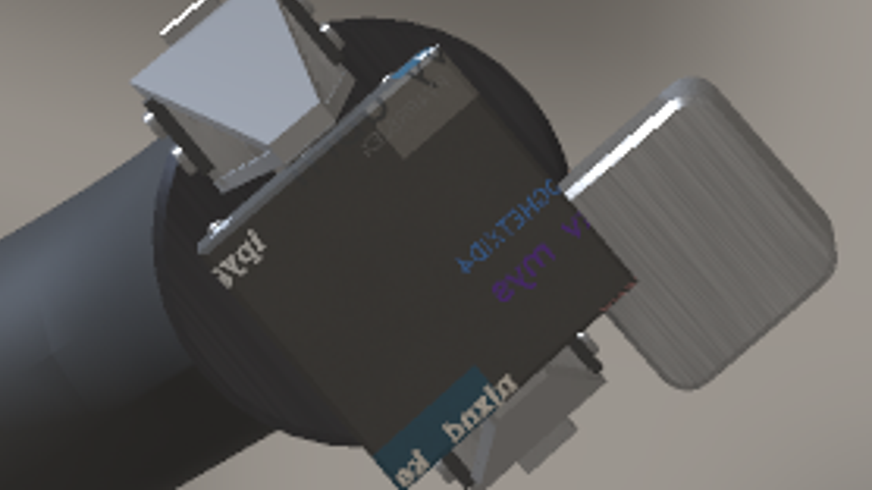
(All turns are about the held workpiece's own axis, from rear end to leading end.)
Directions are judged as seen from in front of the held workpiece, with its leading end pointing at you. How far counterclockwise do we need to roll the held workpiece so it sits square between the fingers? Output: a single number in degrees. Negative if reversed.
0

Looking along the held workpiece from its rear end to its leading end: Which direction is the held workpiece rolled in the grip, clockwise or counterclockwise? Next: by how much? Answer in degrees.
0 degrees
